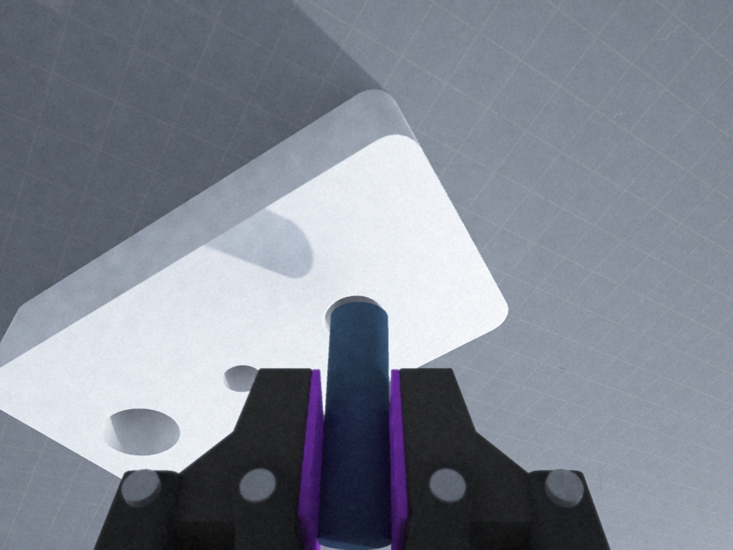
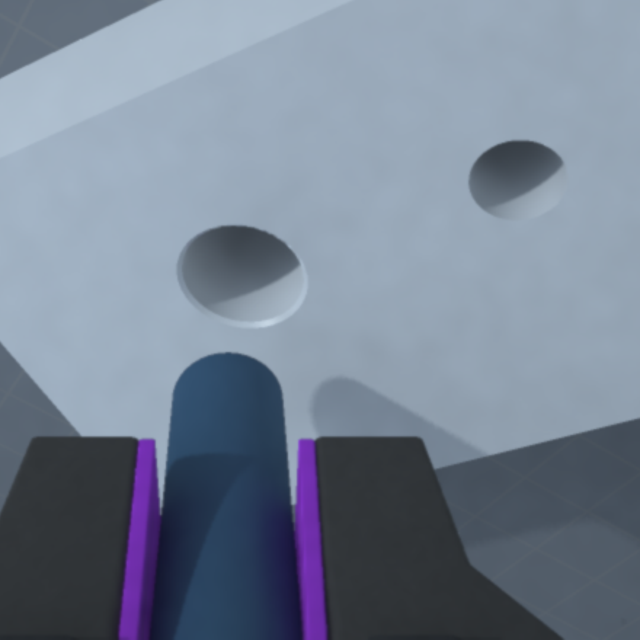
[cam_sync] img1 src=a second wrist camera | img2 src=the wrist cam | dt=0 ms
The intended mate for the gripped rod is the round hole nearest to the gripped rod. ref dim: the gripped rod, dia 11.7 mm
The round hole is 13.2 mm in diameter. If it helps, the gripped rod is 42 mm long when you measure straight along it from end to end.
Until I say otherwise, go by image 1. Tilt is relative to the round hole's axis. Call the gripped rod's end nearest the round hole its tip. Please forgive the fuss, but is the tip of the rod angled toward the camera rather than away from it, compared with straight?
Yes
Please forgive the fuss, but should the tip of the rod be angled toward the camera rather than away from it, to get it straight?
No
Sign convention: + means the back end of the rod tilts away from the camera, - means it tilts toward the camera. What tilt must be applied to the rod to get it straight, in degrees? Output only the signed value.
-14
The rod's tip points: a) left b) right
b
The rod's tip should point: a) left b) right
a
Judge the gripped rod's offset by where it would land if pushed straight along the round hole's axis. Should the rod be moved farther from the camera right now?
Yes
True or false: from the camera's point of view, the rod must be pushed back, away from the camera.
True
